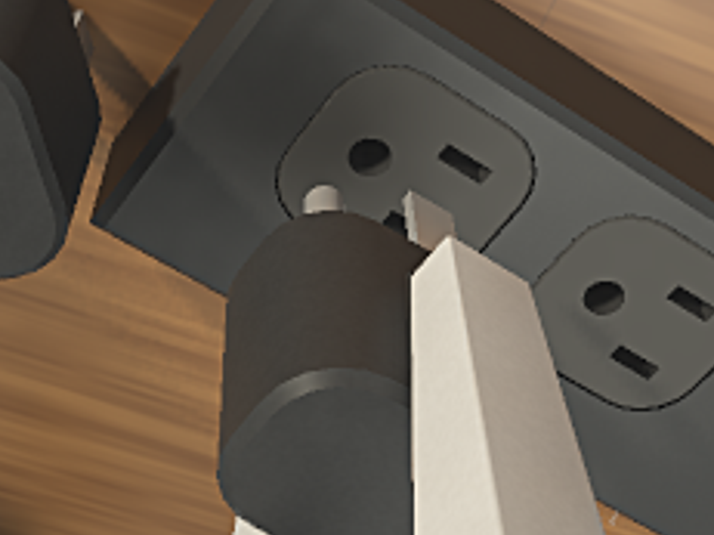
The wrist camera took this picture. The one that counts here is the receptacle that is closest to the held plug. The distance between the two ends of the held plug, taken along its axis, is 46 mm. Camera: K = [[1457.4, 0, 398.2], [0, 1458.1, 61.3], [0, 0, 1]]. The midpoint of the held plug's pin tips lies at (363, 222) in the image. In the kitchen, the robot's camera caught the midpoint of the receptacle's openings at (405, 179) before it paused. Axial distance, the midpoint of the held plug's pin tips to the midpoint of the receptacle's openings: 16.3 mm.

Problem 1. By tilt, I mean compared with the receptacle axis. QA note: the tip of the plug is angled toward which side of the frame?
Left
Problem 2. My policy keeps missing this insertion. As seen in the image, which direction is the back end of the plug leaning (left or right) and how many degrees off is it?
Right, 3 degrees
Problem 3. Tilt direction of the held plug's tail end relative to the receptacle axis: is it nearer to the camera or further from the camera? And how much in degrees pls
further, 1°
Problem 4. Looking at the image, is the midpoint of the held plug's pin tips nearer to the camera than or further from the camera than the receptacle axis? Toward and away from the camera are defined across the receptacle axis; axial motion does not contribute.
nearer
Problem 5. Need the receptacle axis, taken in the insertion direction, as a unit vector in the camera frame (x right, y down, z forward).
[-0.03, -0.46, 0.89]
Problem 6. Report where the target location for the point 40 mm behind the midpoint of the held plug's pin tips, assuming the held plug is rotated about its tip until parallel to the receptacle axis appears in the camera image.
(365, 447)
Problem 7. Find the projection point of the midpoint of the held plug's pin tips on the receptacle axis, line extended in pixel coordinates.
(410, 248)
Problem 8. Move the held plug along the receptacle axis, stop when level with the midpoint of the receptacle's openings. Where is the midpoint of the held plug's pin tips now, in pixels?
(362, 153)
